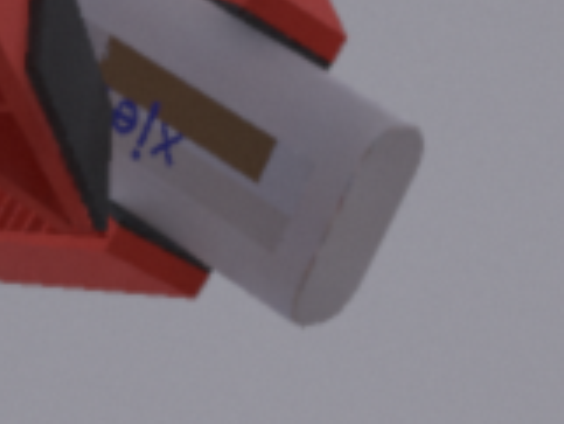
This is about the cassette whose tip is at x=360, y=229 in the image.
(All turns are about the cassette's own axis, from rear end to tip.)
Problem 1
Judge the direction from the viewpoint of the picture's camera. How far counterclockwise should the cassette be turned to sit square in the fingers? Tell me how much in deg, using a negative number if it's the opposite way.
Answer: -13
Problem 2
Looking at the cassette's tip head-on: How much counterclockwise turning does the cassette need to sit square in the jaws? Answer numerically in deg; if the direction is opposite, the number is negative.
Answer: -13
